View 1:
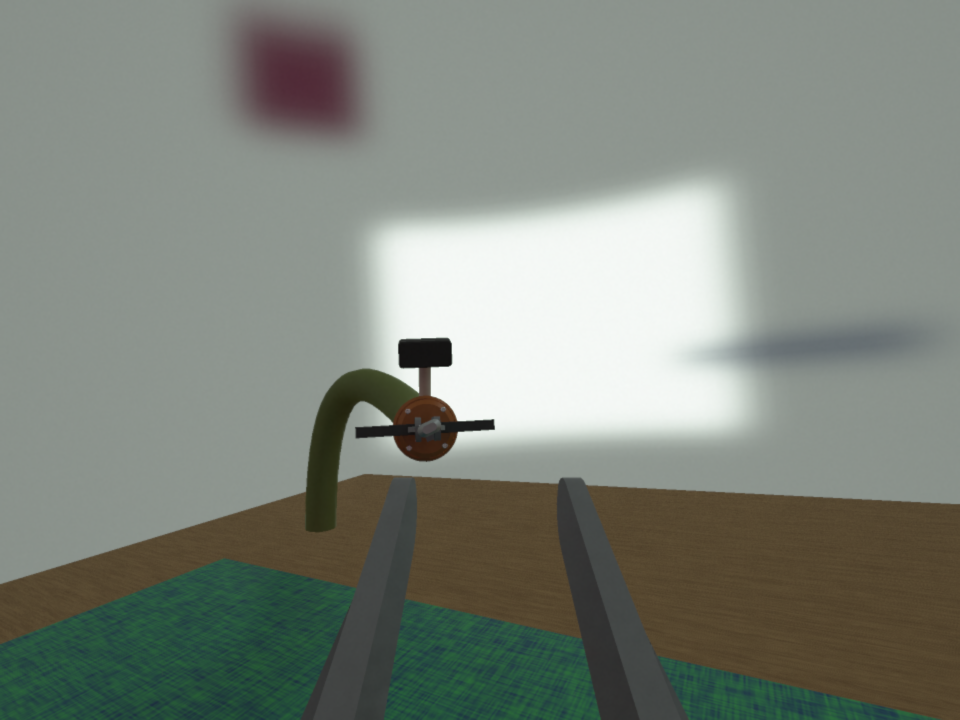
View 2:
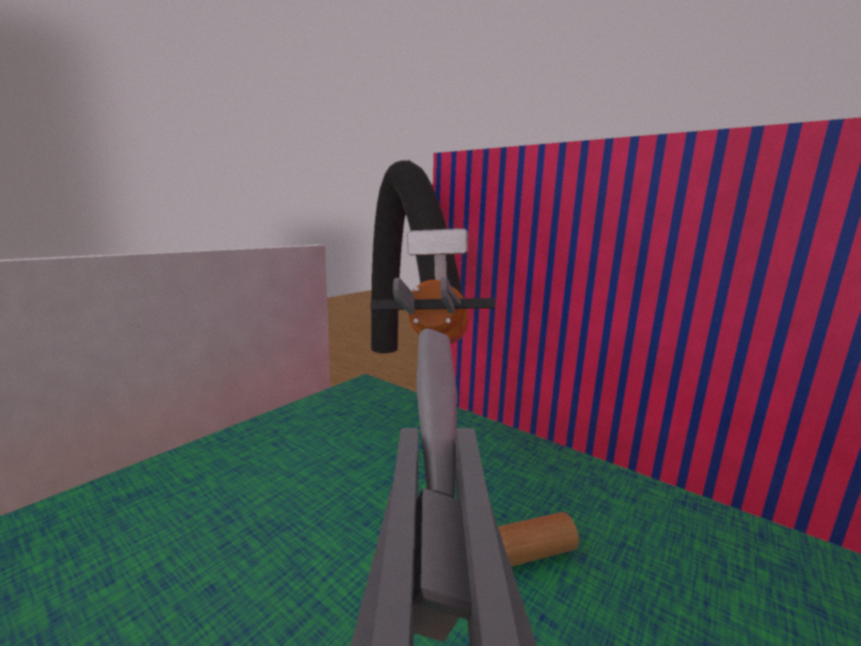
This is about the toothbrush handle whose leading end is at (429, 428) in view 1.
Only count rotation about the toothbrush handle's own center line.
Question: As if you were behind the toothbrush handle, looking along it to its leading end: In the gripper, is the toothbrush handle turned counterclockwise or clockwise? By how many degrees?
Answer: 22.6 deg clockwise

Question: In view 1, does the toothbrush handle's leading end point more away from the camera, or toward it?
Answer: toward

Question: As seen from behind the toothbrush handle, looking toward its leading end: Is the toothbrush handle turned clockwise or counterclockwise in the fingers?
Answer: clockwise

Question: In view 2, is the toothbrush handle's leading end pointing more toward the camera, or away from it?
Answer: away
